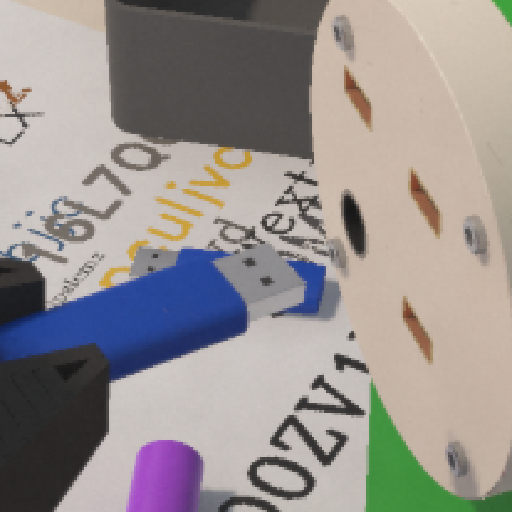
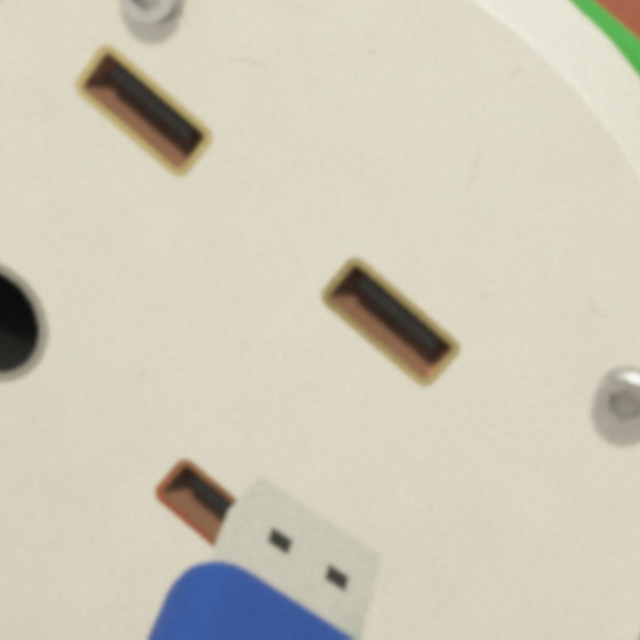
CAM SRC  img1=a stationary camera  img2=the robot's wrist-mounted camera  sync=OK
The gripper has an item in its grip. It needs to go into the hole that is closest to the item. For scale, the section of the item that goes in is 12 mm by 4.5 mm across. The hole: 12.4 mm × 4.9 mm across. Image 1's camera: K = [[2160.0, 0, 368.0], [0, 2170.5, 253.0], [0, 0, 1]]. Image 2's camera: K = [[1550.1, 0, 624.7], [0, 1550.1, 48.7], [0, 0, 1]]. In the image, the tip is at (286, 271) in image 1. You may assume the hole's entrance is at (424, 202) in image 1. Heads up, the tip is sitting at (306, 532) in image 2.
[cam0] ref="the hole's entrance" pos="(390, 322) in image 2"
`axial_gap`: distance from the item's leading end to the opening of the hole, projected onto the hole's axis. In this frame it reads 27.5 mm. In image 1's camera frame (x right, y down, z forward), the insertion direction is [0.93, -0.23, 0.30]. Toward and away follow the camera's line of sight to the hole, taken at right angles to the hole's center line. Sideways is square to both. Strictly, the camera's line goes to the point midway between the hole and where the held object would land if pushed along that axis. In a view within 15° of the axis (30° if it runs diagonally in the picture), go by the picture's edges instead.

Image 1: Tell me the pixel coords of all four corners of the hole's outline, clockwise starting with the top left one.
(411, 170), (439, 214), (438, 235), (410, 191)

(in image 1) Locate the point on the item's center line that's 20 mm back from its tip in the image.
(182, 308)

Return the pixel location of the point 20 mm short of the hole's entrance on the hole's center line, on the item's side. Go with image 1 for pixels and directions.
(316, 229)

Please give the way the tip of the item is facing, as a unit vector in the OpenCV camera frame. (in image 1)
[0.83, -0.30, 0.47]

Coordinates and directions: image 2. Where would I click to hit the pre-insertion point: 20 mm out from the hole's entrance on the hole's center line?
(309, 421)

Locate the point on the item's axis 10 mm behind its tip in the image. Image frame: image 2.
(279, 616)

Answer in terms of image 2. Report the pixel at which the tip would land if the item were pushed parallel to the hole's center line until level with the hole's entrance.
(416, 377)

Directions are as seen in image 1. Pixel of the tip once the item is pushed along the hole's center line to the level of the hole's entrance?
(436, 234)

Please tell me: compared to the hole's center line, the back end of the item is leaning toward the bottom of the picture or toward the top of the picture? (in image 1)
down

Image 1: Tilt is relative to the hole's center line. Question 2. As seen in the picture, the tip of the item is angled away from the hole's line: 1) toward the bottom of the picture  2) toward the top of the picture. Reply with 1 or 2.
2

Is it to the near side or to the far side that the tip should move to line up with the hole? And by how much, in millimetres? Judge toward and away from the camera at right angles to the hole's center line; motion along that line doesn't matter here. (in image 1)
2.0 mm to the far side

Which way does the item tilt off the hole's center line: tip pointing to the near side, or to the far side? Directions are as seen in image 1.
far side

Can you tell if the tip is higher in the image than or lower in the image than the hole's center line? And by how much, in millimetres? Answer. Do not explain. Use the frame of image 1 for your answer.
5.7 mm lower

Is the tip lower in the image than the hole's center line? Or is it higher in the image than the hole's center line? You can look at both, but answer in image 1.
lower

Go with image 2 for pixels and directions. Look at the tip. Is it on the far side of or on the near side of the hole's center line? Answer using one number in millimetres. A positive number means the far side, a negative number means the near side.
3.1

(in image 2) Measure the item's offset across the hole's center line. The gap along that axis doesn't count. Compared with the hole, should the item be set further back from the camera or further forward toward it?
Further forward
